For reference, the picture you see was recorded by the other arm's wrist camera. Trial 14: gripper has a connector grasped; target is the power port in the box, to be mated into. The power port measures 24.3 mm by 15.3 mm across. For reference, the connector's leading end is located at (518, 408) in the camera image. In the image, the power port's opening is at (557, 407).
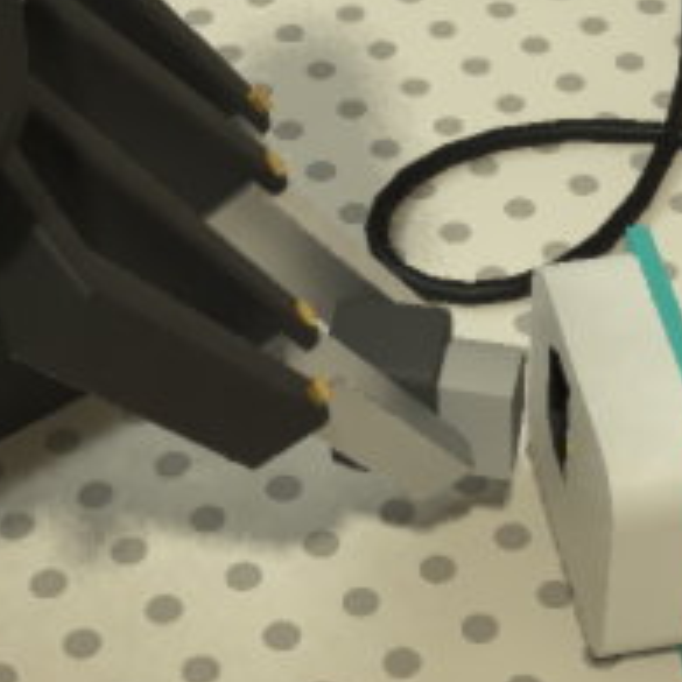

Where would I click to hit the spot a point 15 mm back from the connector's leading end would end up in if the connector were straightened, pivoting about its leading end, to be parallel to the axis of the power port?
(437, 420)
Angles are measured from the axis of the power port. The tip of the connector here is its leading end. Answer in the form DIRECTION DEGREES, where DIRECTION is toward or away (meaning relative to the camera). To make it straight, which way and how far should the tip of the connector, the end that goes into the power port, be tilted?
away 15
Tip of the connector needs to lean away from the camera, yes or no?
Yes
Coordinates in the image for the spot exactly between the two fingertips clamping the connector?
(429, 406)
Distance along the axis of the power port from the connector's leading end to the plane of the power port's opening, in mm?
7.4 mm
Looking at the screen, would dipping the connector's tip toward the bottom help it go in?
No
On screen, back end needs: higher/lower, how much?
Lower, 16°
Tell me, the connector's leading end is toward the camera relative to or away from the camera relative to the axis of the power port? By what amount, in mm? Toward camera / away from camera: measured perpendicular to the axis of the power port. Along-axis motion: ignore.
Can't tell exactly from this view: somewhere between 4.0 mm toward and 11.0 mm away. A closer look or another angle would help.
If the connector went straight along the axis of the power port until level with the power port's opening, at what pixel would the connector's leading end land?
(558, 402)
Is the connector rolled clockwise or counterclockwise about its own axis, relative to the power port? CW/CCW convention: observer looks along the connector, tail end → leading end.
Clockwise
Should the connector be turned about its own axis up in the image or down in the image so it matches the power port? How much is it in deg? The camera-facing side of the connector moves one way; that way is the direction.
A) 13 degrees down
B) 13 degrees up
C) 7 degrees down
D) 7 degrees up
D
